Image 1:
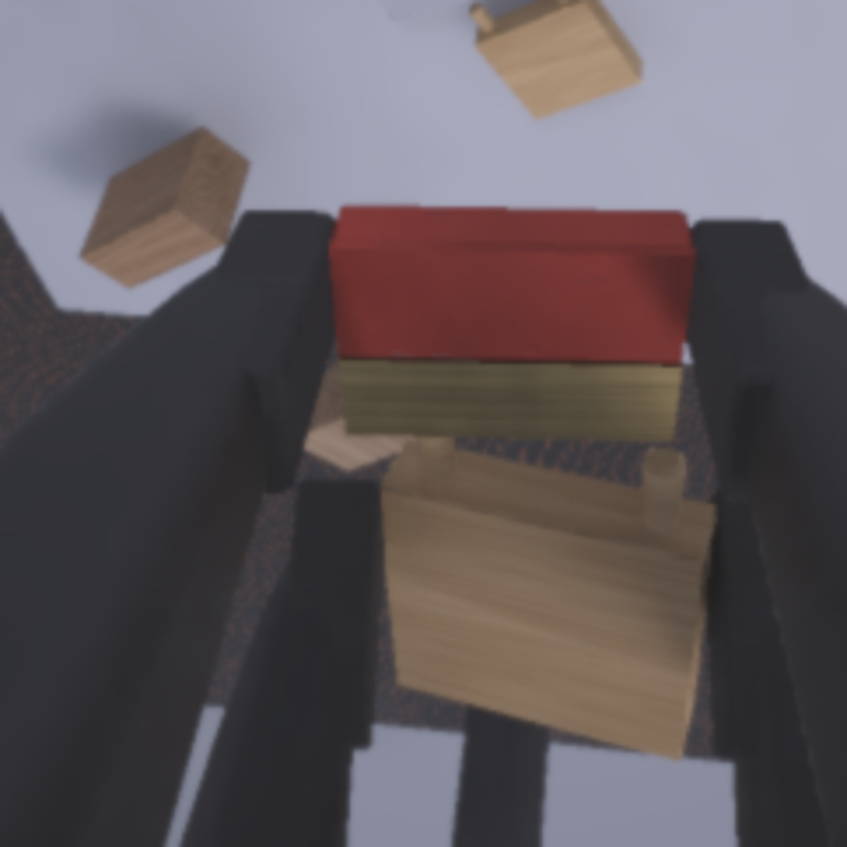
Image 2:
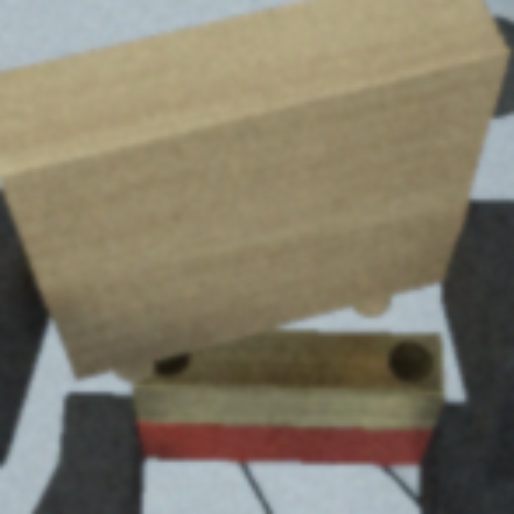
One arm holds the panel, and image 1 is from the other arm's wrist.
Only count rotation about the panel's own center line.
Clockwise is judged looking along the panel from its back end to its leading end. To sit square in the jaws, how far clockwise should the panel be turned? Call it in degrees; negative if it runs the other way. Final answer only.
17

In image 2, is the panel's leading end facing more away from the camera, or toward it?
Away

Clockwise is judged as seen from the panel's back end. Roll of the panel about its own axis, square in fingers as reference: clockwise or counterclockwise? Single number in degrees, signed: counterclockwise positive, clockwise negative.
17

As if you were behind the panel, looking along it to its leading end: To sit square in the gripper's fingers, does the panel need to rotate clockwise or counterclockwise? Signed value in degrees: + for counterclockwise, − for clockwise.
-17

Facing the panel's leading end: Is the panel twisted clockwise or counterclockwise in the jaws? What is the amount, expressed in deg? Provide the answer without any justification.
17 degrees clockwise
